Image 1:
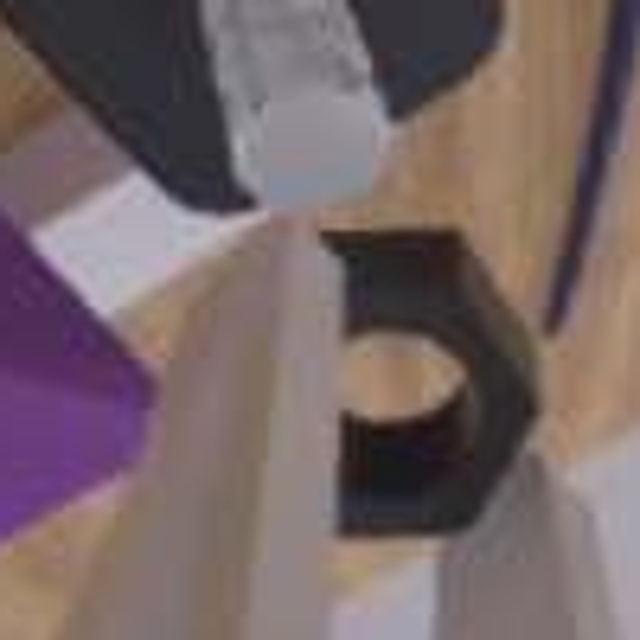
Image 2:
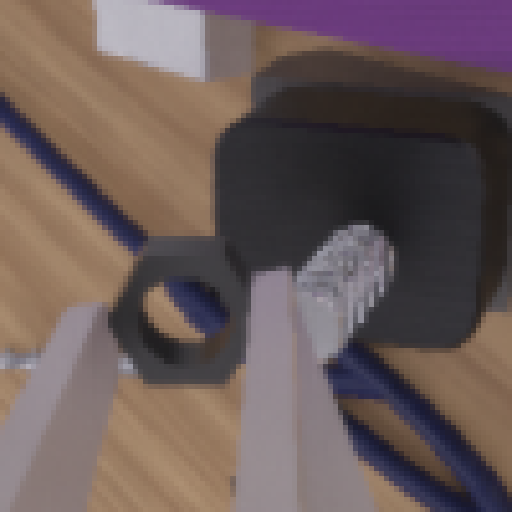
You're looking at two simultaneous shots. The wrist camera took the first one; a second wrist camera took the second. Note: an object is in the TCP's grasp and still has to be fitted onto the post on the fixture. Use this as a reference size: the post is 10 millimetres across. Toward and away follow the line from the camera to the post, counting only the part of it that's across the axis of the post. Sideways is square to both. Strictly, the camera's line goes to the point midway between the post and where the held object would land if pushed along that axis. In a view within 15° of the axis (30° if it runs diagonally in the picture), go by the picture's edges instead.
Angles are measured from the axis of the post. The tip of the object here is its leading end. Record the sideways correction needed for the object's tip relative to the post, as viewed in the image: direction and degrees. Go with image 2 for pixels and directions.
Right, 12°

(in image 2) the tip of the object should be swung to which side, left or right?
right

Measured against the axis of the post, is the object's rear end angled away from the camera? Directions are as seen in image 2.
no

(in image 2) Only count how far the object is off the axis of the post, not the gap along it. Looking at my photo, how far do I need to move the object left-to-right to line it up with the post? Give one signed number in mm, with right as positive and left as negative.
+13 mm
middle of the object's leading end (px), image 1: x=389, y=342
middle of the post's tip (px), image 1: x=315, y=153
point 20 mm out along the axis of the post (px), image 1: x=382, y=393
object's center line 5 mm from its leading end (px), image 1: x=388, y=385
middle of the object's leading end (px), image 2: x=189, y=298
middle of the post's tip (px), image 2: x=304, y=329
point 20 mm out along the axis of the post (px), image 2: x=246, y=400
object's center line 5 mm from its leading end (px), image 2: x=186, y=312
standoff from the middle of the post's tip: 3 mm
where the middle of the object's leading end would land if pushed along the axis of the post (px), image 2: x=199, y=289
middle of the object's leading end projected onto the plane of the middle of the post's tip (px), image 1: x=379, y=309

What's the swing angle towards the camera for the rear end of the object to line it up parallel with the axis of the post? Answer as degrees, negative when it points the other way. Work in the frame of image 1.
-17

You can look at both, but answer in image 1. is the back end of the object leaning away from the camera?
no
